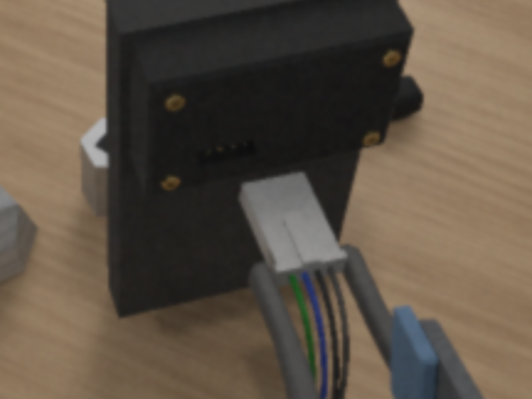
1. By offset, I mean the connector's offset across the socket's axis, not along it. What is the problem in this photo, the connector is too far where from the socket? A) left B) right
B
